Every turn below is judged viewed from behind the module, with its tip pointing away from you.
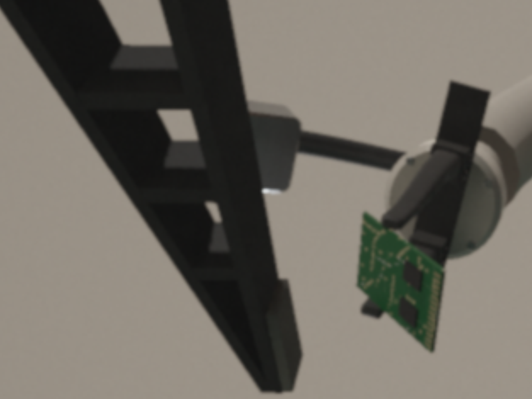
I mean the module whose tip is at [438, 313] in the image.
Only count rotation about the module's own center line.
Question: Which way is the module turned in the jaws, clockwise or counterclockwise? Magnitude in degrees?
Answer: Clockwise, 9 deg

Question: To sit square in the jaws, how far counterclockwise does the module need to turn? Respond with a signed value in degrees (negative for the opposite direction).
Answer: +9
